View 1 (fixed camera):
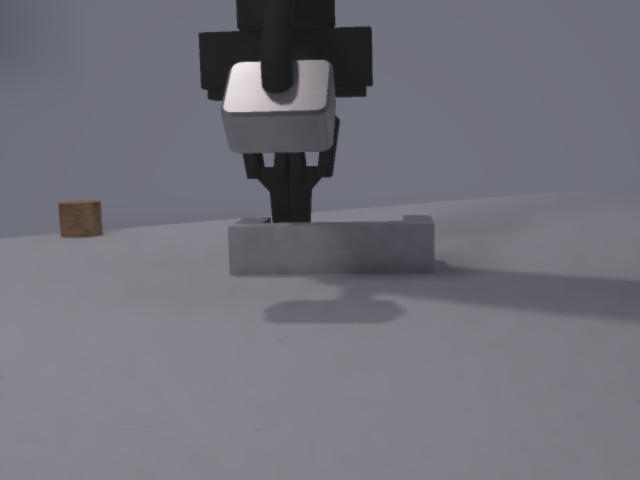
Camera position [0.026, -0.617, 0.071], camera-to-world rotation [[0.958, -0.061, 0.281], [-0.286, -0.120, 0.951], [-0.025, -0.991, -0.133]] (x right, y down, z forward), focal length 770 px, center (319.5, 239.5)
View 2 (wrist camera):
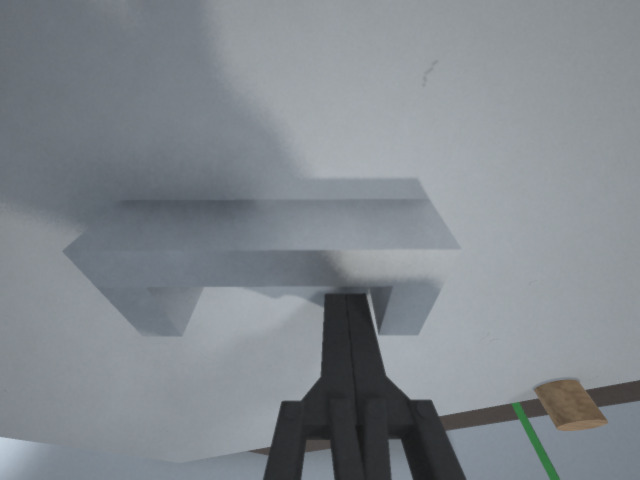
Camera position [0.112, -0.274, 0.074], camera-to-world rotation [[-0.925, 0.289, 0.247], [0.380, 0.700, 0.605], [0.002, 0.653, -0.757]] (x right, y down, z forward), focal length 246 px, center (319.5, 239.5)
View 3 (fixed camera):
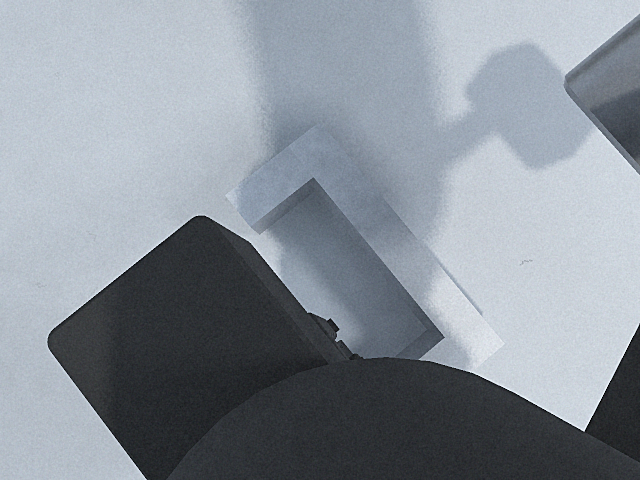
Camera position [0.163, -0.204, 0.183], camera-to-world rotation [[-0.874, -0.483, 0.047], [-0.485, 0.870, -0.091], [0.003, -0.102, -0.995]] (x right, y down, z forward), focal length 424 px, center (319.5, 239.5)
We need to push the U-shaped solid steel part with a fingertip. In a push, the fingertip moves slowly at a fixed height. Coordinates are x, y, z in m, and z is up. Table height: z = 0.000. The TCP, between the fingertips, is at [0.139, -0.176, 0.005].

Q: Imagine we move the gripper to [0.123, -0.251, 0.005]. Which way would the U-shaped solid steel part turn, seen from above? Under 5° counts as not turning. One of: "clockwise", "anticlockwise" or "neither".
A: anticlockwise

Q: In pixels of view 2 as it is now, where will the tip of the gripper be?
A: [314, 149]

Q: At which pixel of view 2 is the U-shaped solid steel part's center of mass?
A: [275, 258]

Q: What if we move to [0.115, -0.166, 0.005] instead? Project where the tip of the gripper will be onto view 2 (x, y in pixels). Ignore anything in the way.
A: [398, 305]
